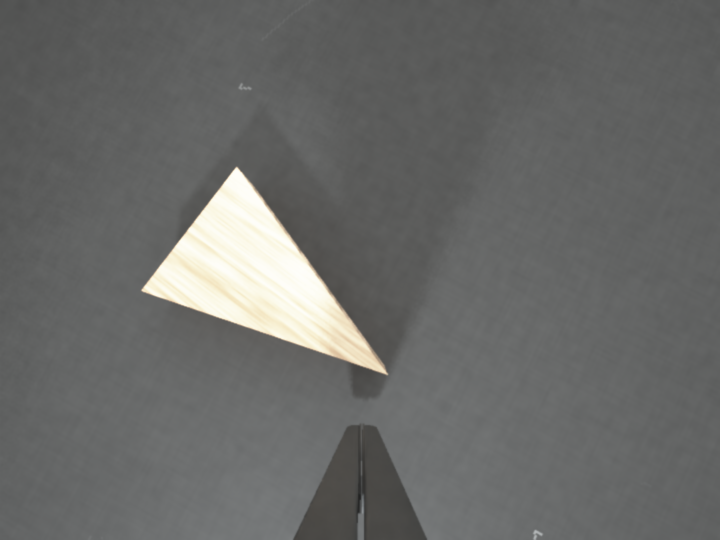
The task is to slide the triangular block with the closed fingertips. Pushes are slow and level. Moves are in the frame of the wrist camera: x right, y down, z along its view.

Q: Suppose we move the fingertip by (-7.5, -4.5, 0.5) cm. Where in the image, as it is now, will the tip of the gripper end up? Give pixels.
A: (139, 292)

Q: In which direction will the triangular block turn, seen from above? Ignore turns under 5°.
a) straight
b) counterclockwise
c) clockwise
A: a

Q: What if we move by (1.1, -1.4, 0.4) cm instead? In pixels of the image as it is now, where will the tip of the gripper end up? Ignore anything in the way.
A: (395, 386)

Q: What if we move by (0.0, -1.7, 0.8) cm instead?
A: (360, 374)
